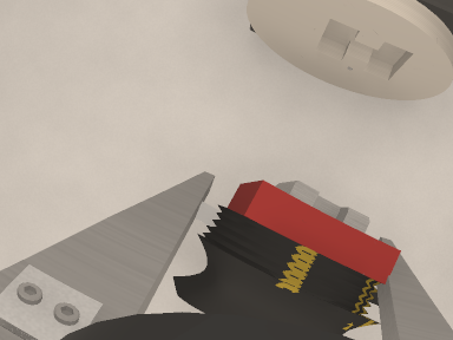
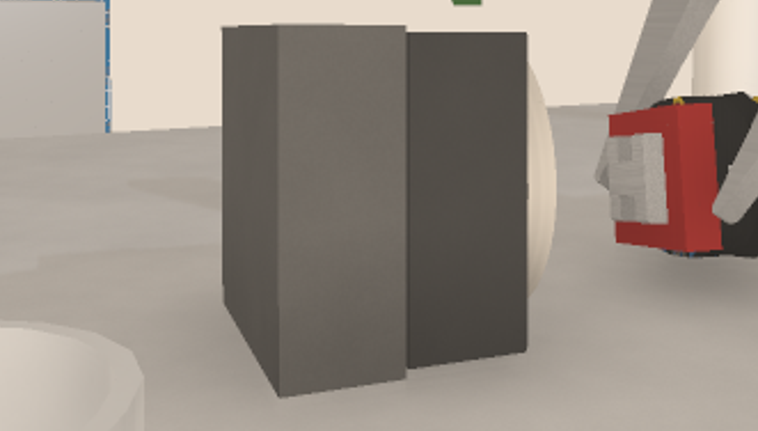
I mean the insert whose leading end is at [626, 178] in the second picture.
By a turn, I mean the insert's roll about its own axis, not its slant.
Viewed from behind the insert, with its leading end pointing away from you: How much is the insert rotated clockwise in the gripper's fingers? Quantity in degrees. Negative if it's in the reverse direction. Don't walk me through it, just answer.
9
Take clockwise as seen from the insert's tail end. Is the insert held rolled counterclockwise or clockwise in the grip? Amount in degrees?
9° clockwise
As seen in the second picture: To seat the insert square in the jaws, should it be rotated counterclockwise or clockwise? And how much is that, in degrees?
9° clockwise
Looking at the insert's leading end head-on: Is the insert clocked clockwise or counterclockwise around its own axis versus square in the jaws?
Counterclockwise
